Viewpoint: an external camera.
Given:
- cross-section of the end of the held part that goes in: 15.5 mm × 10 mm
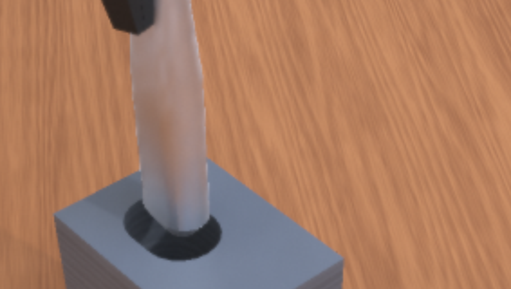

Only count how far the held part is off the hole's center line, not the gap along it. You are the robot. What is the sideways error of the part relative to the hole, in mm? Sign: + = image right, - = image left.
+1.1 mm
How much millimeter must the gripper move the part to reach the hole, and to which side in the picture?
1.1 mm to the left
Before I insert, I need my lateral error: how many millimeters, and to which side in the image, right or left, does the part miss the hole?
1.1 mm, right
